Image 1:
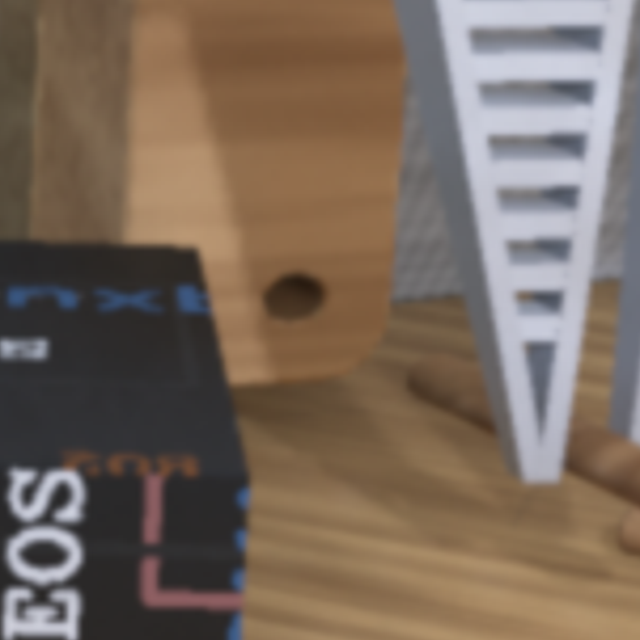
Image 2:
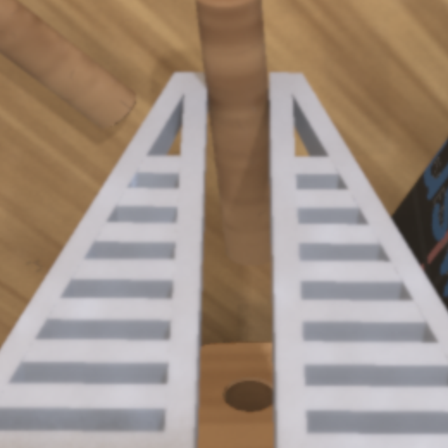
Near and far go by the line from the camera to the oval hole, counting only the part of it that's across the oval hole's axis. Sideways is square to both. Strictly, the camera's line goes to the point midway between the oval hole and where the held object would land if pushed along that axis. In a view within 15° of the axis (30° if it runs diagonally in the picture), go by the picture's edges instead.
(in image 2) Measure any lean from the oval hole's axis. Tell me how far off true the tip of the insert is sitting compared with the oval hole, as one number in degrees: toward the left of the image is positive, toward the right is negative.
-4°
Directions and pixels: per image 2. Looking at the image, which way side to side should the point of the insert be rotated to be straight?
Left
